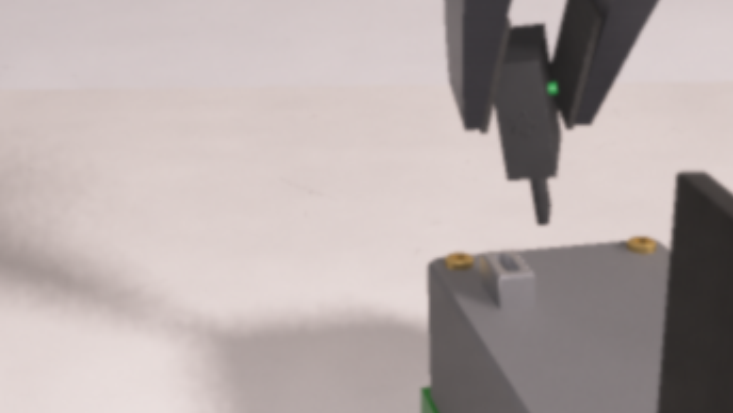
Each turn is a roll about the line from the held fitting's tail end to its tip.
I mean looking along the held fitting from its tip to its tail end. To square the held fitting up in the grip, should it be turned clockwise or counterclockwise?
Clockwise
